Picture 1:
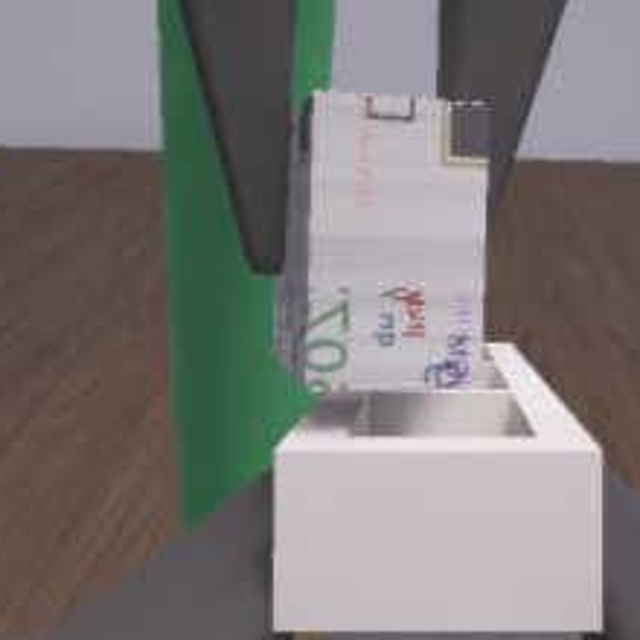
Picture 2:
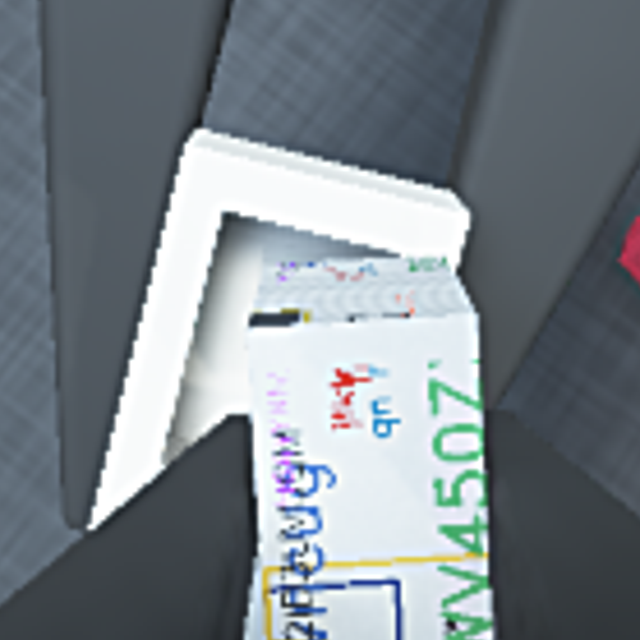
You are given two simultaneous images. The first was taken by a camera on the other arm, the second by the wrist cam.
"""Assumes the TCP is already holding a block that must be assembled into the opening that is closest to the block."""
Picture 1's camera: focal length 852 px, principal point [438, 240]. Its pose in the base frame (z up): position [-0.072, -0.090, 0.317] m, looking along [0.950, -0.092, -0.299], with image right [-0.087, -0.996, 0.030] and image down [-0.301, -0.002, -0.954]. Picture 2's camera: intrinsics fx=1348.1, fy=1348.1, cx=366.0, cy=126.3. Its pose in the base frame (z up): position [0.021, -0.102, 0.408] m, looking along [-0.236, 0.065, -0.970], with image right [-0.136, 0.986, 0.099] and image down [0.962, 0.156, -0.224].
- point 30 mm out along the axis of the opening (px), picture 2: [273, 463]

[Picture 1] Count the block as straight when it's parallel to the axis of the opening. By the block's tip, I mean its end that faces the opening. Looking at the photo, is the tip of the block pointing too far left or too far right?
It's pointing too far left.
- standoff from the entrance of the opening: 5 mm
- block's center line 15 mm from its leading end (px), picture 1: [369, 234]
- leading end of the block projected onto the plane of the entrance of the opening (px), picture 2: [359, 378]

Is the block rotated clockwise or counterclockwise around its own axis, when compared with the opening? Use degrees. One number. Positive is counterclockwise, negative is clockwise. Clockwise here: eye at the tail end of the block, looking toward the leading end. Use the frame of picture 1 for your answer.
18

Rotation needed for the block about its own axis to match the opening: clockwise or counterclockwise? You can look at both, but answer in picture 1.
clockwise
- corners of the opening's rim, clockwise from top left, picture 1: [369, 392], [513, 392], [538, 437], [346, 437]
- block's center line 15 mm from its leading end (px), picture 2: [366, 439]

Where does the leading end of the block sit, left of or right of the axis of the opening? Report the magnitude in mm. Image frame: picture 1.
8 mm left

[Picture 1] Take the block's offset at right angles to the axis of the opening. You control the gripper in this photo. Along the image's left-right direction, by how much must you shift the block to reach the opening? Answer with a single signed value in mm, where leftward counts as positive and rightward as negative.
-8 mm
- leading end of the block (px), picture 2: [362, 392]
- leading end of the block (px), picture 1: [365, 368]
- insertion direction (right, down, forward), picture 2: [-0.05, -0.10, 0.99]
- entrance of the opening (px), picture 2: [278, 360]
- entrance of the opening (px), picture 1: [441, 411]

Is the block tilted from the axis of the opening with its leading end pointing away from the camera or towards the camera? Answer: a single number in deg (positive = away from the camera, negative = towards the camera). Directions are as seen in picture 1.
1

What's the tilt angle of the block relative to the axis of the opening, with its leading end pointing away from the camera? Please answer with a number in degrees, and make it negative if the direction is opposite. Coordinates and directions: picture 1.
1
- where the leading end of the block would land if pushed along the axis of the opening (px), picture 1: [365, 412]

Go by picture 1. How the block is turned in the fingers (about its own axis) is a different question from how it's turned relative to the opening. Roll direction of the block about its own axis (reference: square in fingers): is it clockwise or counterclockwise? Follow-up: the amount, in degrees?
3 degrees counterclockwise
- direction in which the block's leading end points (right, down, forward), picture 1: [-0.03, 1.00, 0.00]
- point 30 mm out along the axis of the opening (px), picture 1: [441, 143]

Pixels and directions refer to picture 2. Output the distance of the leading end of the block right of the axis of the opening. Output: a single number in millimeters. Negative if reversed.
8

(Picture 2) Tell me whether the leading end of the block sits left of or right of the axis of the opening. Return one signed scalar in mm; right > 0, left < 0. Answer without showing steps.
8
